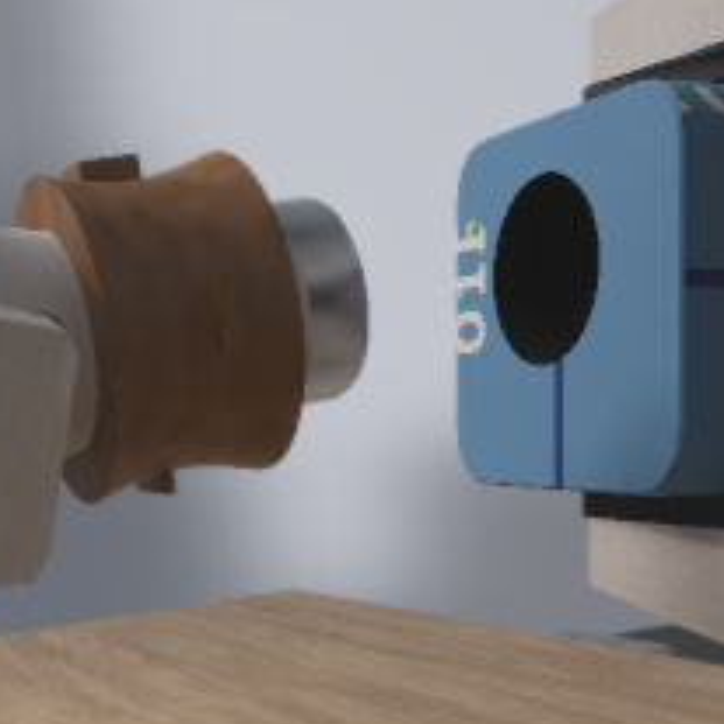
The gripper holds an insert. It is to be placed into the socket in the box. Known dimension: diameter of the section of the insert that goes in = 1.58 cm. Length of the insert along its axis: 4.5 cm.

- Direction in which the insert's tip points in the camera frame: [0.95, -0.18, 0.26]
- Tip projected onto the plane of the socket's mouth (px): x=567, y=302
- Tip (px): x=321, y=297
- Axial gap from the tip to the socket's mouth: 21.2 mm
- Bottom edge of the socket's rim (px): x=537, y=366
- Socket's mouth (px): x=543, y=269
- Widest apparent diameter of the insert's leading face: 195 px
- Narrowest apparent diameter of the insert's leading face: 86 px

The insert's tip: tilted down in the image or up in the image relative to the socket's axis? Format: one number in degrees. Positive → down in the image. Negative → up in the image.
-10

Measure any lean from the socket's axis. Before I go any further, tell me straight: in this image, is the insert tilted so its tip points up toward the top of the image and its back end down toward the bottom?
Yes
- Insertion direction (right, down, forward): [0.97, 0.00, 0.24]

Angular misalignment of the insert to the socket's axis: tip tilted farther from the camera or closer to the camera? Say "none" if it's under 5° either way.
none

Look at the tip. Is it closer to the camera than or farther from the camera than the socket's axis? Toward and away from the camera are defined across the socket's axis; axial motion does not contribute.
Closer

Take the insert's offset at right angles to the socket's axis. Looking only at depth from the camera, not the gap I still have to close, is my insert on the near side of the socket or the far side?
It's on the near side.
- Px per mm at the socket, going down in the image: 12.2
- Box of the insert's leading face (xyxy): [279, 199, 369, 392]

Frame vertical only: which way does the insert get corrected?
Toward the top

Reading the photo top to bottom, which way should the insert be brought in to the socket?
Toward the top
